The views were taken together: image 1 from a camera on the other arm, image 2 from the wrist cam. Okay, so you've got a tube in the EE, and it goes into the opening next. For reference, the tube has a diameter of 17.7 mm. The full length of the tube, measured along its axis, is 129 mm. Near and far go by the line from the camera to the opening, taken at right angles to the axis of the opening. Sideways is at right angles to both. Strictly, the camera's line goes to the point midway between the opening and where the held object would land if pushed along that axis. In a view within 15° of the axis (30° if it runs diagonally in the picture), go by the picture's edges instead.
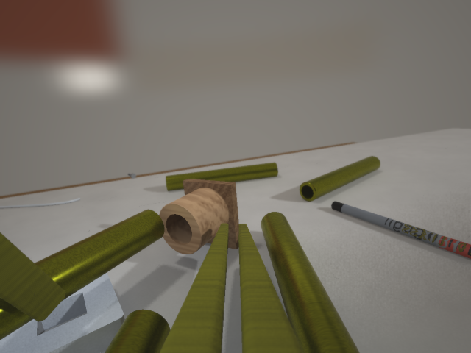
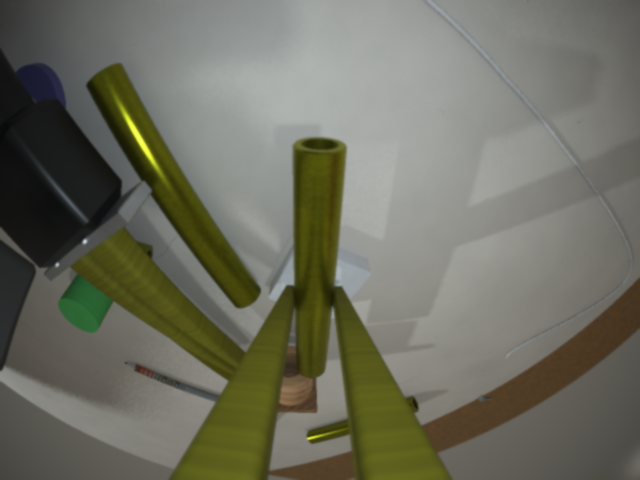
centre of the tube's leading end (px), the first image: (152, 224)
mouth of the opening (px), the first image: (178, 229)
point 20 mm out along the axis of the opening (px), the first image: (150, 247)
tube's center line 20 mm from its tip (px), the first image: (121, 241)
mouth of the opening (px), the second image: (288, 365)
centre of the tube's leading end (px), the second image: (311, 365)
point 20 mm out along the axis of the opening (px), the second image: (287, 347)
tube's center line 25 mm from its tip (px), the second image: (312, 341)
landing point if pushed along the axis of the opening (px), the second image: (311, 370)
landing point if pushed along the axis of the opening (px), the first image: (159, 220)
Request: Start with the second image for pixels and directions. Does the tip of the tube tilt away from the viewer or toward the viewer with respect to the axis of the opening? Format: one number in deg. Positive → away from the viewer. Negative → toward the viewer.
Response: 0
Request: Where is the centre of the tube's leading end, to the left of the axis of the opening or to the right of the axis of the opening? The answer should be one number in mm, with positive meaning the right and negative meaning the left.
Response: 14
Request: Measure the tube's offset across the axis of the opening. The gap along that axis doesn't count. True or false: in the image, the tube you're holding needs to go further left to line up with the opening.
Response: True
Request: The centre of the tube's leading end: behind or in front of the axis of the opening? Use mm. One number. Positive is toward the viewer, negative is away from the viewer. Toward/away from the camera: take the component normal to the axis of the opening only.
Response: 4
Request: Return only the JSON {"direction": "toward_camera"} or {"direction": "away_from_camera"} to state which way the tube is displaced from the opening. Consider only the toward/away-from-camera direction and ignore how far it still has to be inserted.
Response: {"direction": "toward_camera"}
